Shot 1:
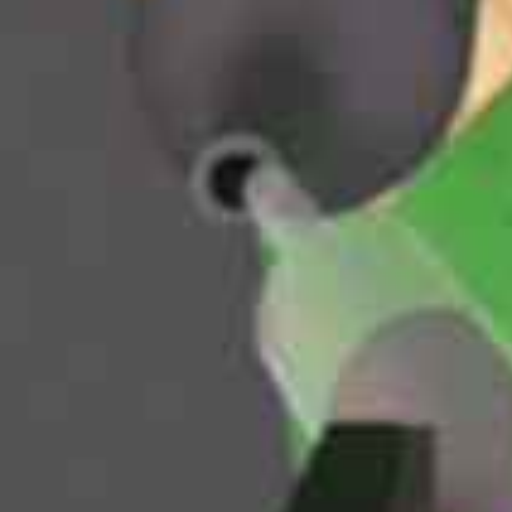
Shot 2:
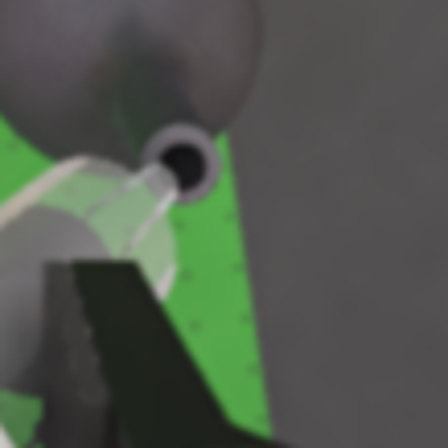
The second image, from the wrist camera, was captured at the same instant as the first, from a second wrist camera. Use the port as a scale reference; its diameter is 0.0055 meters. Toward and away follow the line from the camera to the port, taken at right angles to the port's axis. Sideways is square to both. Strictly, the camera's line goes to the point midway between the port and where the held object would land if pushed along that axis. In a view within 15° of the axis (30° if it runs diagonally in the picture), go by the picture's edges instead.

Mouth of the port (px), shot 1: (236, 181)
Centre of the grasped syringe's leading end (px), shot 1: (266, 186)
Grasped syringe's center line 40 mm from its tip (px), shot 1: (448, 446)
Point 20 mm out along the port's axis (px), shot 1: (193, 272)
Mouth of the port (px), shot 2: (182, 166)
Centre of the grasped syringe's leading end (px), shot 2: (158, 185)
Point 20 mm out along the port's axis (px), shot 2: (227, 259)
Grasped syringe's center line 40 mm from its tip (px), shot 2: (21, 312)
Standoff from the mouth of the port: 3.1 mm
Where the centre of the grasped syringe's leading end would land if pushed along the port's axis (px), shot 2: (153, 172)
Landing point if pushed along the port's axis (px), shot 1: (271, 174)
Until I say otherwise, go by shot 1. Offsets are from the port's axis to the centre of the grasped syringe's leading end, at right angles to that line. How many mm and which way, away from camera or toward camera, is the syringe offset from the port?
1.9 mm toward the camera.
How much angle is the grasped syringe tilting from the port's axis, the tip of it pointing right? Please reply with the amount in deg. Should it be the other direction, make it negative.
-28
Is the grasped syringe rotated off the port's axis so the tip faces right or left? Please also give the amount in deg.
Left, 28 deg
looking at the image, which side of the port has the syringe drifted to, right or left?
right
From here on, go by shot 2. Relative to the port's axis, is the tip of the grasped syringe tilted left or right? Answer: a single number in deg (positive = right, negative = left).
+21
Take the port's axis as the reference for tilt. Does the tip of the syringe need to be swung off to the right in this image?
No.
